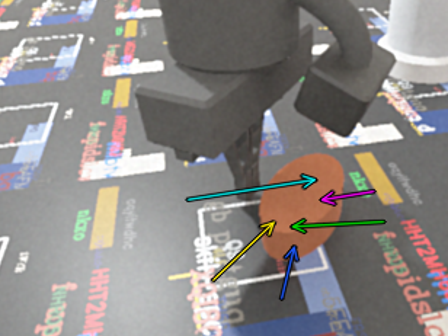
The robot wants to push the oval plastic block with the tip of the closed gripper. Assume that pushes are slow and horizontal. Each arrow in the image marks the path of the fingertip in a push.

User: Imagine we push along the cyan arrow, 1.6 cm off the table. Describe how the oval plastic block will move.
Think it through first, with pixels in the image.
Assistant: The push goes from [187, 199] to [314, 179].
In the image, it goes mostly right.
The center of mass is at [303, 203]. Projected to the push's height, it's at [303, 196].
The push's line passes above the center of mass.
Pushing right, above the center of mass, turns it clockwise.
Answer: It slides, and turns clockwise by about 30° (seen from above).
